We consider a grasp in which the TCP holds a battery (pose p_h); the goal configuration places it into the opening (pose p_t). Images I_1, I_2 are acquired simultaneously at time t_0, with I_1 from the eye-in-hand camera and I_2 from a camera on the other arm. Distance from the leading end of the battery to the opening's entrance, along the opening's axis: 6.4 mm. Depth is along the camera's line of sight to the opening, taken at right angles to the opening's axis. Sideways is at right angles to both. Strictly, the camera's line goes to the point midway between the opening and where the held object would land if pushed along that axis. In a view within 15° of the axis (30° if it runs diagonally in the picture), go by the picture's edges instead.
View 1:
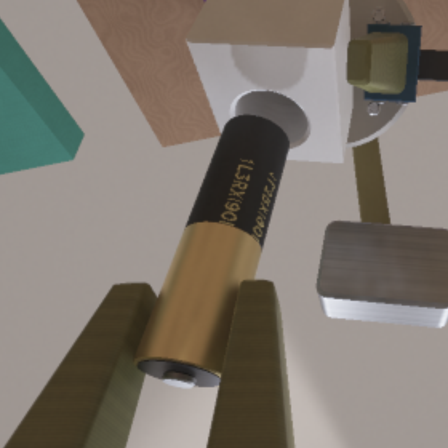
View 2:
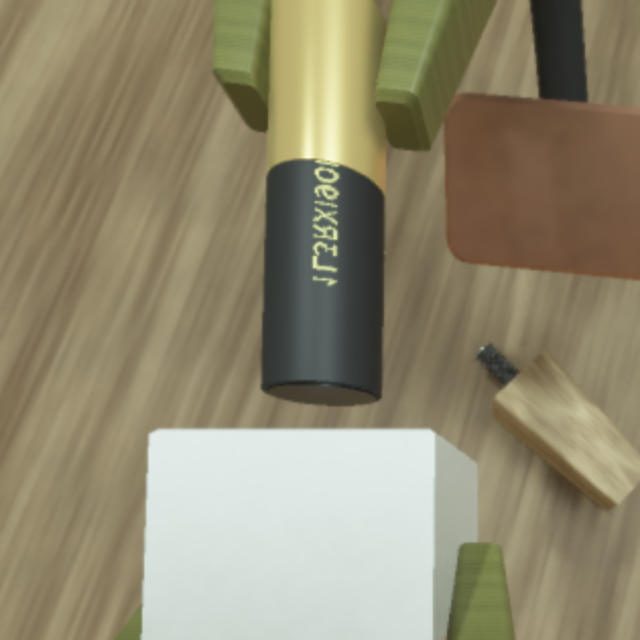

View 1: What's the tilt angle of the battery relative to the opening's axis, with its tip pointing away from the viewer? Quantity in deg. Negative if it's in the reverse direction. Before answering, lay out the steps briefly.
If it were straight, the battery would be seen about 49° from end-on
It's seen about 49° from end-on
Its rear end leans 49 - 49 = 0°
=> 0
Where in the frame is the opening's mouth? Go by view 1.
(270, 121)
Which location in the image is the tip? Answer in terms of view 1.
(257, 138)
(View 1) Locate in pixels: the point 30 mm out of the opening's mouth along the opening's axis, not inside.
(235, 234)
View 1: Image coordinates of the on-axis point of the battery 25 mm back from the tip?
(225, 236)
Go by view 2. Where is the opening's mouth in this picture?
(329, 445)
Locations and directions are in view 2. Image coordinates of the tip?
(323, 396)
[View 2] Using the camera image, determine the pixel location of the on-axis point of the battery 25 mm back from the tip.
(327, 204)
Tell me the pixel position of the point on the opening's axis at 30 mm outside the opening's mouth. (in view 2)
(334, 209)
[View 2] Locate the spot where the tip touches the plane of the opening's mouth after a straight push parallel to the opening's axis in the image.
(322, 446)
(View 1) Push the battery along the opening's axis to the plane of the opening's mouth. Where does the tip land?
(263, 117)
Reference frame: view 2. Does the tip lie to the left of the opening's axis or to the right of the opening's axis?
left
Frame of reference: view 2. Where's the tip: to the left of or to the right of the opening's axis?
left
